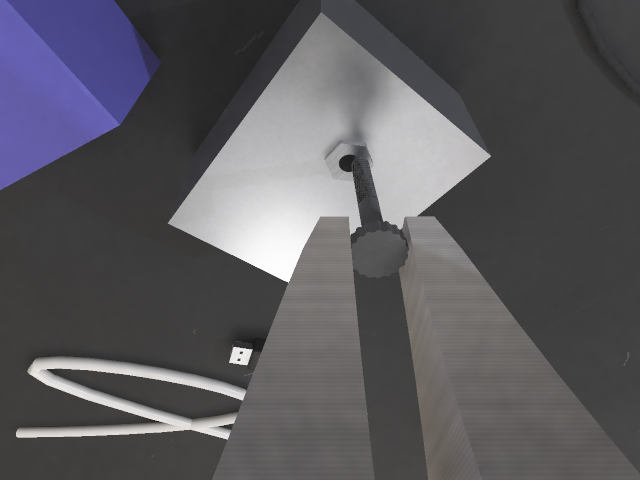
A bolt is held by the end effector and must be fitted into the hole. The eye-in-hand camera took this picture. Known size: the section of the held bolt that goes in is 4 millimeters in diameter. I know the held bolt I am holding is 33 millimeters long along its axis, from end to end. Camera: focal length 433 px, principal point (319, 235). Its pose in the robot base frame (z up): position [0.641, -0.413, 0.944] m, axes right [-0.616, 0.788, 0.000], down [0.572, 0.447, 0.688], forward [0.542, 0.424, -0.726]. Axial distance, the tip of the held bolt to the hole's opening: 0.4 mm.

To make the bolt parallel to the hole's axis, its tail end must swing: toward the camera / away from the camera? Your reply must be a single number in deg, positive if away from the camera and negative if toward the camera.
8
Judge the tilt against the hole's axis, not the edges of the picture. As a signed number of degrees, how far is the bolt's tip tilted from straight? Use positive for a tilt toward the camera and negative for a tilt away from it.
-8°
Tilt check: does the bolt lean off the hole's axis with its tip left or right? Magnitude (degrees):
2 deg left
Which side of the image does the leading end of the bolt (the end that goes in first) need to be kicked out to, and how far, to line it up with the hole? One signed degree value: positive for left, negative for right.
-2°
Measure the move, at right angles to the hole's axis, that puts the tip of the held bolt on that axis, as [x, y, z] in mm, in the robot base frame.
[1.4, -2.0, 0.0]
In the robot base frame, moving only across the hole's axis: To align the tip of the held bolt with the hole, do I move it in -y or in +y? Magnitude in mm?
2.0 mm -y
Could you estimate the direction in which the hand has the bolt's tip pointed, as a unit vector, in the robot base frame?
[0.13, 0.08, -0.99]
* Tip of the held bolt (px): (360, 165)
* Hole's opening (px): (349, 163)
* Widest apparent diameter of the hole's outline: 21 px
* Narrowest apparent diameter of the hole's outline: 17 px
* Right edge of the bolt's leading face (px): (369, 163)
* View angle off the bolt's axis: 26 deg
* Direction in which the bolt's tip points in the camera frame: [-0.01, -0.57, 0.82]
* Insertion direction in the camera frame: [0.00, -0.69, 0.73]
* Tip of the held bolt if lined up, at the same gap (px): (349, 164)
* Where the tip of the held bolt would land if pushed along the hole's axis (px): (360, 163)
